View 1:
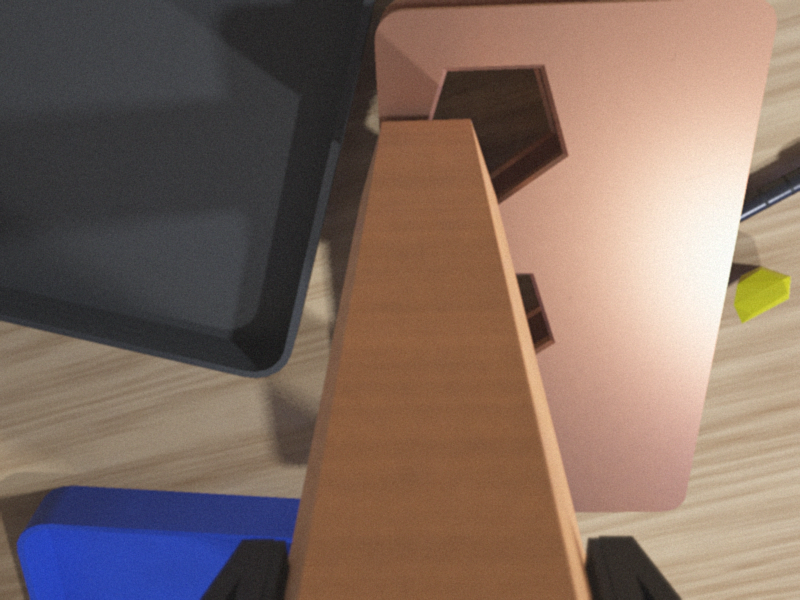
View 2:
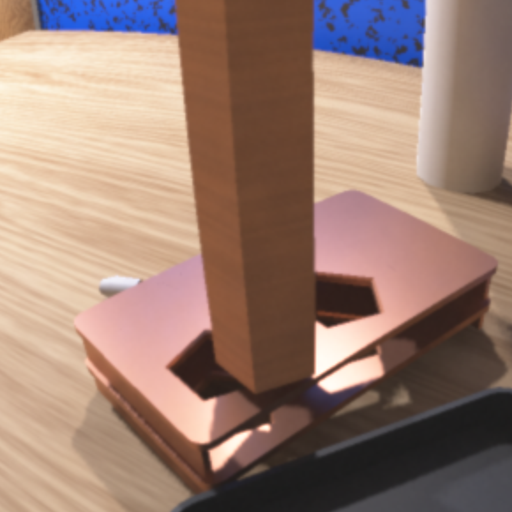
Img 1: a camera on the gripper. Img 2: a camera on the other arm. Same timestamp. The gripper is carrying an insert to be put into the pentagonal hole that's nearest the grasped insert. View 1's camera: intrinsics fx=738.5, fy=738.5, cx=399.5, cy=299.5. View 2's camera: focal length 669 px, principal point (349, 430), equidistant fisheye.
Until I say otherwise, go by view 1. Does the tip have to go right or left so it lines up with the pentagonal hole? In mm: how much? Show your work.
Tip at (427, 177), pentagonal hole at (492, 133)
Gap along the axis ≈ 5.7 mm
Pushed straight in, it lands at (427, 169)
Its miss has a component of 69.8 px left
Scale that way ≈ 4.1 px/mm
Offset = 69.8 / 4.1 = 17.0 mm
Final answer: right, 17.0 mm

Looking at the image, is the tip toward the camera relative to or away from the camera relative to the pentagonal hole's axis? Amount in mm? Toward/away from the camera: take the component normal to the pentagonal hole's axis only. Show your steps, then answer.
View 1: tip at (427, 177), pentagonal hole at (492, 133)
View 2: tip at (269, 359), pentagonal hole at (221, 361)
Let g be the gap along the axis, d the offset away from view 1's camera, and s the offset to the right in view 1
s ≈ -17.0 mm
In view 1 it looks 4.8 mm out along the axis: 0.29 g + 0.95 d + 0.15 s = 4.8
In view 2 it looks -1.7 mm out along the axis: 0.76 g + 0.41 d + 0.5 s = -1.7
Solving: g = 5.7 mm, d = 6.0 mm
Final answer: away, 6.0 mm

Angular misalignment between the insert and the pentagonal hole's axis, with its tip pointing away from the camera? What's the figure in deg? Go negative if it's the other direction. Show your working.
If it were straight, the insert would be seen about 19° from end-on
It's seen about 19° from end-on
Its back end leans 19 - 19 = 0°
Final answer: 0
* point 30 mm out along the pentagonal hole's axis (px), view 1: (504, 174)
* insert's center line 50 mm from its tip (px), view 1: (429, 268)
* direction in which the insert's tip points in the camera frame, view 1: [0.03, -0.48, 0.88]
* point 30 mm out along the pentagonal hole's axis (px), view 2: (212, 288)
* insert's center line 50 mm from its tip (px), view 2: (260, 224)
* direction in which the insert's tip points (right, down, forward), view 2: [-0.02, 0.68, 0.73]
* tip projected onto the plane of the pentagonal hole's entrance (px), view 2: (270, 372)

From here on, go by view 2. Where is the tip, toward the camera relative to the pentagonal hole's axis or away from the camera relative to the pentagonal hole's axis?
toward

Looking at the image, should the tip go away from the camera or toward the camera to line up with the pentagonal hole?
away
